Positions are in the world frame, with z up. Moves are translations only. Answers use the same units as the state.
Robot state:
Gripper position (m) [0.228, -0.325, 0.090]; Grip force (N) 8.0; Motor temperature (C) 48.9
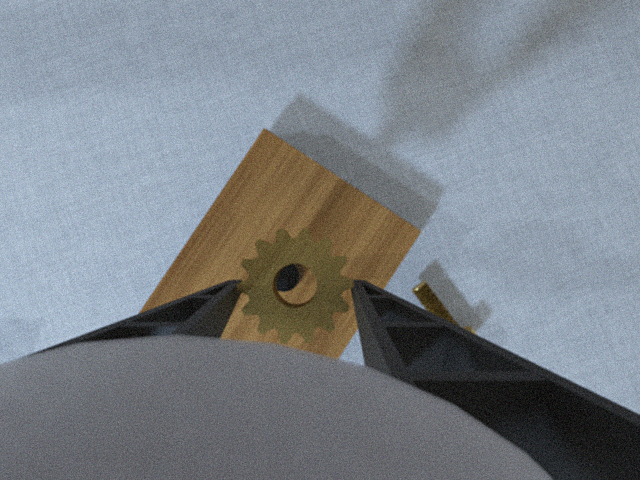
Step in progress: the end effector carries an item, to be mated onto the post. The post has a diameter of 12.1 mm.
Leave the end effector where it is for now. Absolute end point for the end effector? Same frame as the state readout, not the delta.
[0.228, -0.325, 0.090]
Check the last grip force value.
8.0 N
